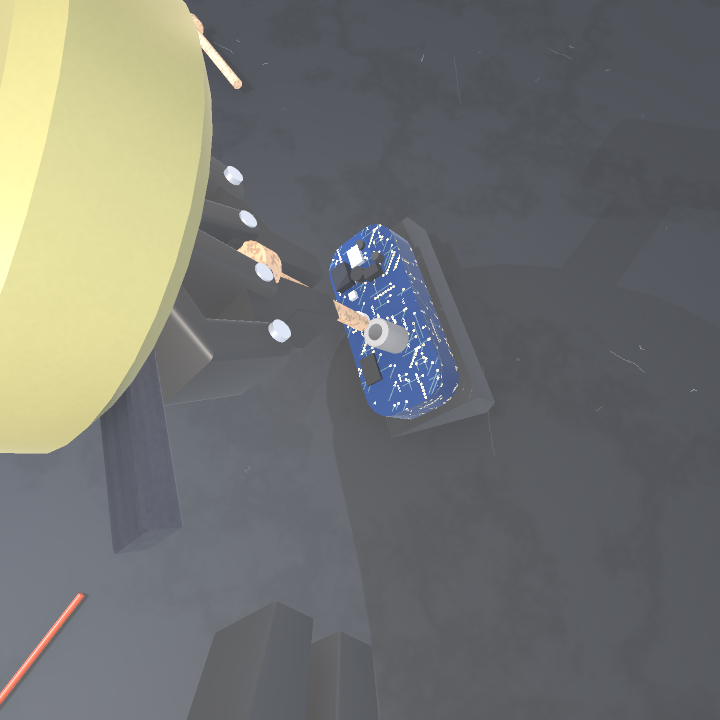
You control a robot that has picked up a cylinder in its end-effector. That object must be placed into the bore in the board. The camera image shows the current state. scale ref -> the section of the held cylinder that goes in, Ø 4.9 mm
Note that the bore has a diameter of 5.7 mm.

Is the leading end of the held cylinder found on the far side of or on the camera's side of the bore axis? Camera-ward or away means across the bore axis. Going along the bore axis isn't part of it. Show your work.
Tip at [362, 323], bore at [375, 332]
Gap along the axis ≈ 10.0 mm
Pushed straight in, it lands at [379, 330]
Its miss has a component of 3.8 px towards the camera
Scale that way ≈ 2.38 px/mm
Offset = 3.8 / 2.38 = 1.6 mm
=> camera's side

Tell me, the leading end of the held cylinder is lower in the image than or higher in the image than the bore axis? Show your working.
Tip at [362, 323], bore at [375, 332]
Gap along the axis ≈ 10.0 mm
Pushed straight in, it lands at [379, 330]
Its miss has a component of 3.3 px up in the image
Scale that way ≈ 3.0 px/mm
Offset = 3.3 / 3.0 = 1.1 mm
=> higher

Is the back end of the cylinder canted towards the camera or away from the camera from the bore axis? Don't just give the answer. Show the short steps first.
If it were straight, the cylinder would be seen about 39° from end-on
It's seen about 32° from end-on
Its back end leans 39 - 32 = 7° towards the camera, so its tip points away from the camera
=> towards

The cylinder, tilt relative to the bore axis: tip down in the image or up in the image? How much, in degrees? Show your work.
Tip at [362, 323]
10 mm back along its center line: [346, 315]
If it were straight, that would be at [342, 316]
The difference has a component of 1.8 px up in the image
At about 3.32 px/mm, that's 1.8 / 3.32 = 0.5 mm
Its back end leans asin(0.5 / 10) = 3° that way, so its tip points down in the image
=> down, 3°
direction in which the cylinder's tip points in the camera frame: [0.47, 0.17, 0.86]
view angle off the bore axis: 38°
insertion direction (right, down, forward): [0.60, 0.16, 0.78]
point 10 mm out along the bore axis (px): [357, 325]
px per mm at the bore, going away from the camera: 2.4
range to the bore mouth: 17.3 cm
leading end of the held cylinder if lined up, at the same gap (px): [357, 325]
